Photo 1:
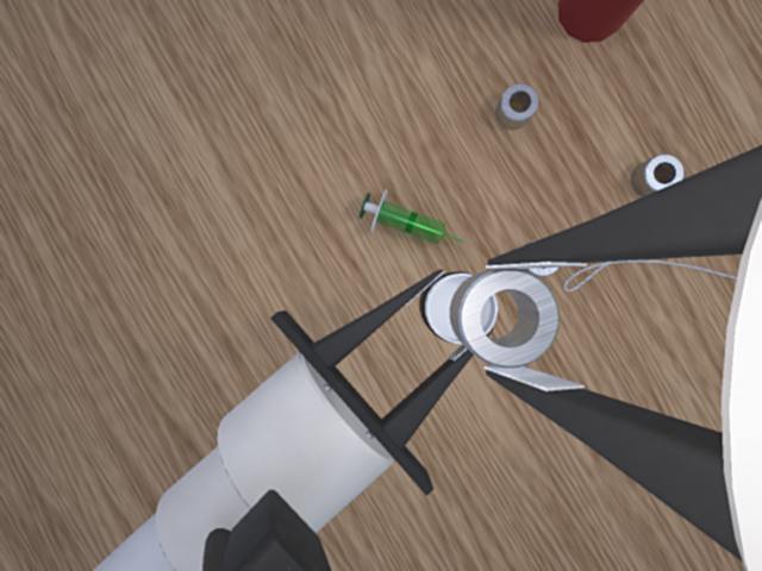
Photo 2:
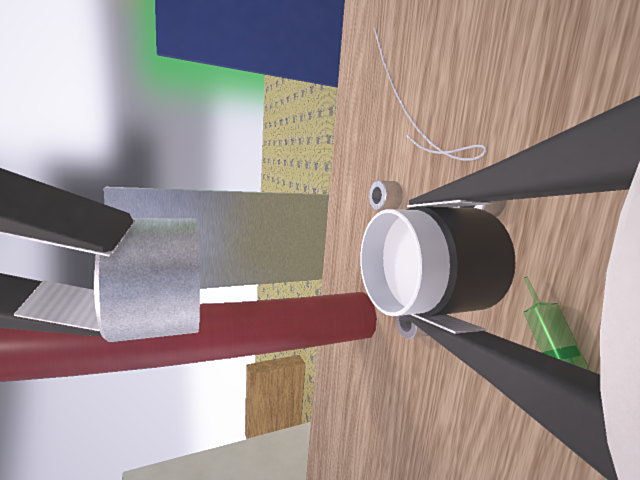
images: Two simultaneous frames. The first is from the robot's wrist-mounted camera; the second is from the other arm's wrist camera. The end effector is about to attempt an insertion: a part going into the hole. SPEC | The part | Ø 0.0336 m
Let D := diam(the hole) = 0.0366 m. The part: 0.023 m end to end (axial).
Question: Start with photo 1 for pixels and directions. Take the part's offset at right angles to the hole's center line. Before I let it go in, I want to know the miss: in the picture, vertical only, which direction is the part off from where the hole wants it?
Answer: Up

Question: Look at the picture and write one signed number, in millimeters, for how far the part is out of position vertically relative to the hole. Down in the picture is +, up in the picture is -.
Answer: -2.3 mm

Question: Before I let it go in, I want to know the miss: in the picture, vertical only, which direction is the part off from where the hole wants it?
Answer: Up
